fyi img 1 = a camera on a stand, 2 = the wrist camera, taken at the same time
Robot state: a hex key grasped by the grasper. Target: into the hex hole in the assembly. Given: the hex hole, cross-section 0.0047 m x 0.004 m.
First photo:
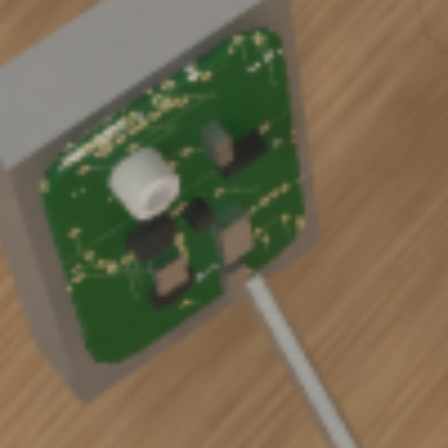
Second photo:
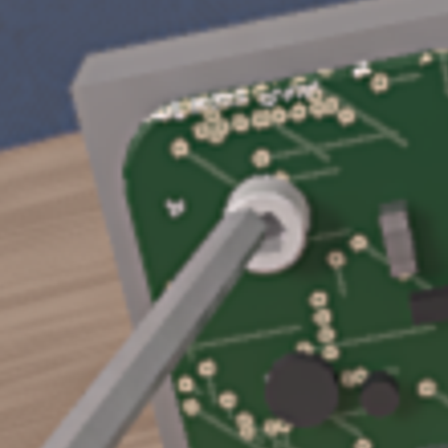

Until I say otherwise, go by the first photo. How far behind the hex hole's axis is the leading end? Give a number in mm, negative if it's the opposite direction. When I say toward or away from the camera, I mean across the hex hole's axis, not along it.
-7

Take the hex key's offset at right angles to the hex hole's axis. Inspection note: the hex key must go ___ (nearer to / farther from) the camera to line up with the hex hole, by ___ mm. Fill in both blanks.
Farther from, 7 mm

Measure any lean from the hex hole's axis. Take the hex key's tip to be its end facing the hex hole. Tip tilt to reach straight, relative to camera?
4° toward the camera.

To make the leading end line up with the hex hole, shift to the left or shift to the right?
Left

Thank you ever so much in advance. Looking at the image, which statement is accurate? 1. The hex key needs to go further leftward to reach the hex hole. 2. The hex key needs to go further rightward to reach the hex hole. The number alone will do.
1

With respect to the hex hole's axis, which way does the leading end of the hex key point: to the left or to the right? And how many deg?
Right, 9 degrees

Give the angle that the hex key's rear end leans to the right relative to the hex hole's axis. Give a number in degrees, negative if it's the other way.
-9

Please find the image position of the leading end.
(253, 283)

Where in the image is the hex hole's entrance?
(158, 199)

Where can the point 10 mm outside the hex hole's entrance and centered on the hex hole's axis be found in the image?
(201, 252)

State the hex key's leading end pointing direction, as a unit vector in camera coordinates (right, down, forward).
[-0.46, -0.81, 0.37]

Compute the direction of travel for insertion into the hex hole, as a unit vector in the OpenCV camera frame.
[-0.60, -0.73, 0.32]

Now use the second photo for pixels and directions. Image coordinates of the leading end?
(245, 228)

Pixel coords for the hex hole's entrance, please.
(264, 234)

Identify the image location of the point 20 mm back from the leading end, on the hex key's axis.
(185, 308)

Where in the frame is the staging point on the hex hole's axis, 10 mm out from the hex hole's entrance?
(258, 268)

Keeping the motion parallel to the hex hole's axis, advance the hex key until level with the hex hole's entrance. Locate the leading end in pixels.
(259, 158)

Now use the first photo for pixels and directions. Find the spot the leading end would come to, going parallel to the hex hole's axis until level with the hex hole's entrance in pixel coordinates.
(159, 169)
